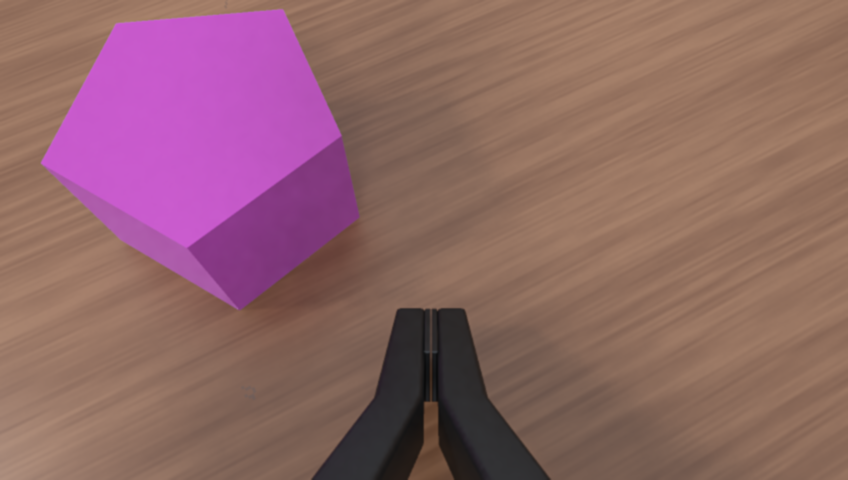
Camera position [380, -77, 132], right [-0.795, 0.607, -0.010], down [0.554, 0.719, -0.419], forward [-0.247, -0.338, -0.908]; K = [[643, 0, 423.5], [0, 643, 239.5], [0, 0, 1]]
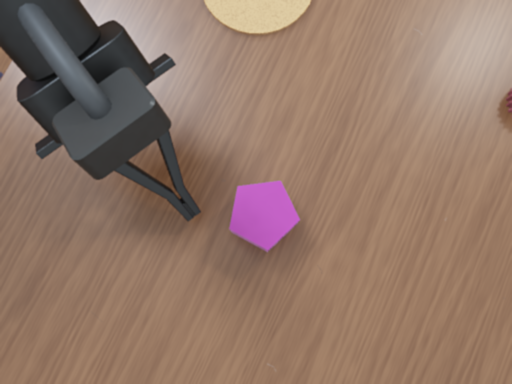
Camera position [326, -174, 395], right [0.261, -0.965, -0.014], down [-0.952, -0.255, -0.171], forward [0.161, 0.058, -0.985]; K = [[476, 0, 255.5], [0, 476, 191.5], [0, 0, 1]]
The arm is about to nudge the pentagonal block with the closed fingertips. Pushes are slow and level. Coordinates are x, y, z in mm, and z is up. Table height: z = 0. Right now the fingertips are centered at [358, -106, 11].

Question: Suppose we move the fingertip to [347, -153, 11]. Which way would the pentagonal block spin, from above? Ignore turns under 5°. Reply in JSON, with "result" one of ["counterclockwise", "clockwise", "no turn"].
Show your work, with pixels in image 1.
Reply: The push goes from [431, 331] to [341, 143].
In image 1, it goes mostly up.
The center of mass is at [220, 157]. Projected to the push's height, it's at [228, 170].
The push's line passes right of the center of mass.
Pushing up, right of the center of mass, turns it counterclockwise.
Answer: {"result": "counterclockwise"}
